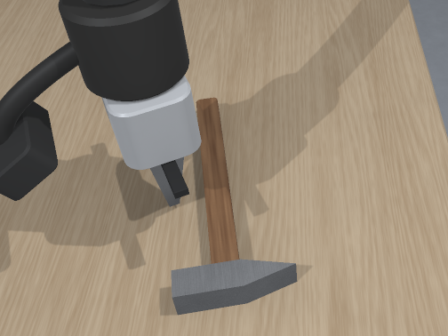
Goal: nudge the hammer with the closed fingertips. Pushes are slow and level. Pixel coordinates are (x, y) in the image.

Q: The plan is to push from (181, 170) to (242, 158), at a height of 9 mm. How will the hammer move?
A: It slides, and turns clockwise by about 20° (seen from above).
